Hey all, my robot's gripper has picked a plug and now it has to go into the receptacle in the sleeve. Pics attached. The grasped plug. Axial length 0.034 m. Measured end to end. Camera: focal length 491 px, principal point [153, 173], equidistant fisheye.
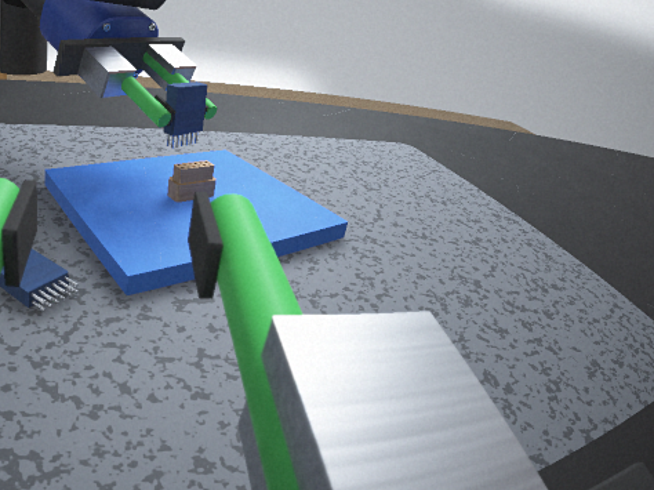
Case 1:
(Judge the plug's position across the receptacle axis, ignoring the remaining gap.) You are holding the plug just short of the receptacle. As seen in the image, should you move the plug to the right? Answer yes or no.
Yes
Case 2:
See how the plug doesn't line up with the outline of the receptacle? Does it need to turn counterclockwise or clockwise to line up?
clockwise
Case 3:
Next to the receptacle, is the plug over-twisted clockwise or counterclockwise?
counterclockwise
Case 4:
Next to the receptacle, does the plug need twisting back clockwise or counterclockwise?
clockwise
